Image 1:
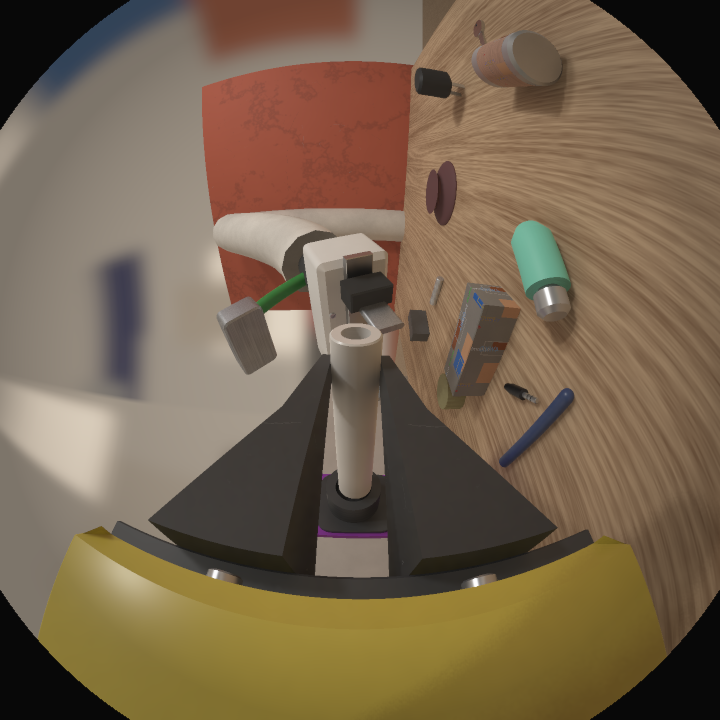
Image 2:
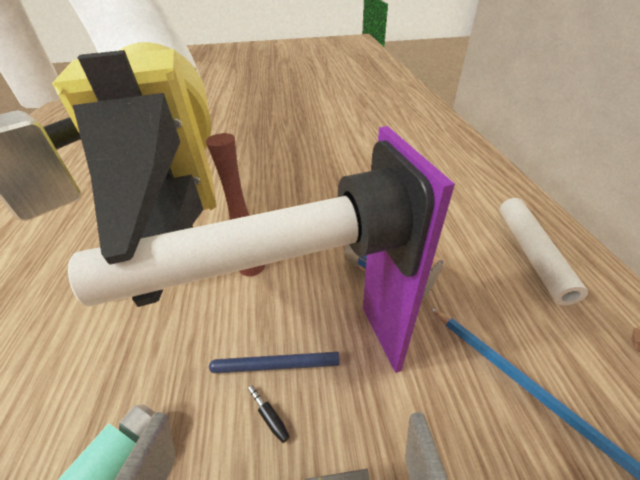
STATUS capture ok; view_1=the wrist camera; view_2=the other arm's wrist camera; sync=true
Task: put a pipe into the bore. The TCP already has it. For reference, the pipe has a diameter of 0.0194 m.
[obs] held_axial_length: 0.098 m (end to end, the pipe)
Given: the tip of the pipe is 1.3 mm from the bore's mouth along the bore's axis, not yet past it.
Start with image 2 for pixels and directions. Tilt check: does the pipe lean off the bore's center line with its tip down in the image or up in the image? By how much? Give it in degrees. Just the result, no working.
0 degrees

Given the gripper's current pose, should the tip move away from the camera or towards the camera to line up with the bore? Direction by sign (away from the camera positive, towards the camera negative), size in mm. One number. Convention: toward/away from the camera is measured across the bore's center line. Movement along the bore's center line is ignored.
-0.4
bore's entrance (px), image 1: [353, 486]
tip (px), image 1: [355, 485]
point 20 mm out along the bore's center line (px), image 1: [353, 467]
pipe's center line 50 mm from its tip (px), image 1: [355, 427]
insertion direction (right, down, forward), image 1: [-0.02, 0.86, 0.51]
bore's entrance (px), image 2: [351, 216]
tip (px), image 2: [348, 219]
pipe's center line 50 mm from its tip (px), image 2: [224, 247]
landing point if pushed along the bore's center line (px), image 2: [351, 219]
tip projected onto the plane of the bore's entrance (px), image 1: [355, 486]
